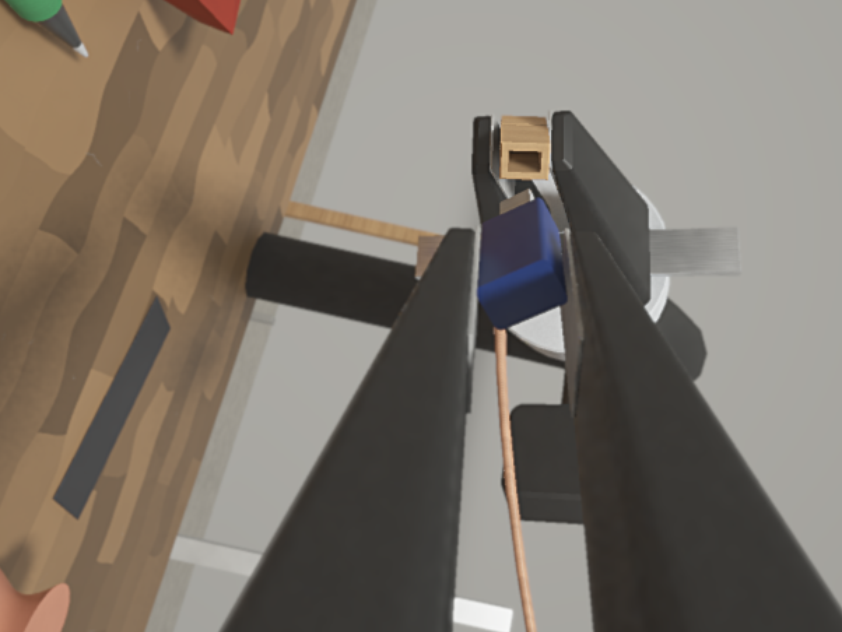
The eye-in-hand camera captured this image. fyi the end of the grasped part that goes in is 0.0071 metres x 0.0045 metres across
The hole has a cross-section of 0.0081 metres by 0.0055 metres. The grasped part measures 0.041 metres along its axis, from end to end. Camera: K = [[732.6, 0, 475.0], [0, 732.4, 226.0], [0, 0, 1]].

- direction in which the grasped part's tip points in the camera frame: [0.05, -0.41, 0.91]
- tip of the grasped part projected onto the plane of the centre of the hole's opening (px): (518, 171)

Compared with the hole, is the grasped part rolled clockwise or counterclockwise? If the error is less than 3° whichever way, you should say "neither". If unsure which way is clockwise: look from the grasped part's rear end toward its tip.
counterclockwise

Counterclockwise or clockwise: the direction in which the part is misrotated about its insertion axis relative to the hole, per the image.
counterclockwise

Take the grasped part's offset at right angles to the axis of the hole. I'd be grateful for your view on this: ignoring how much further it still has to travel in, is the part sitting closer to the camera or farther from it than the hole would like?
farther

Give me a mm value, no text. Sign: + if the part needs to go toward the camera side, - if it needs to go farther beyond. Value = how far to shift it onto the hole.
2

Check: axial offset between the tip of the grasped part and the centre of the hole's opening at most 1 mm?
no

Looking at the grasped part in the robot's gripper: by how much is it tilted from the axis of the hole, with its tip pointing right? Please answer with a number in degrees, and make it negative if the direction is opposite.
0
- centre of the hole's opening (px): (524, 161)
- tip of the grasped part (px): (519, 203)

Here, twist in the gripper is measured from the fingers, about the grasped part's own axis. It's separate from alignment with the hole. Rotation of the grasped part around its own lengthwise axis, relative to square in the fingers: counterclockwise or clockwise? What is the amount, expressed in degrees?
29° counterclockwise
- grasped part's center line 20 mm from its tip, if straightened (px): (521, 243)
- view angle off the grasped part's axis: 22°
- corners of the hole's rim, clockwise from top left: (508, 150), (542, 151), (540, 172), (507, 171)
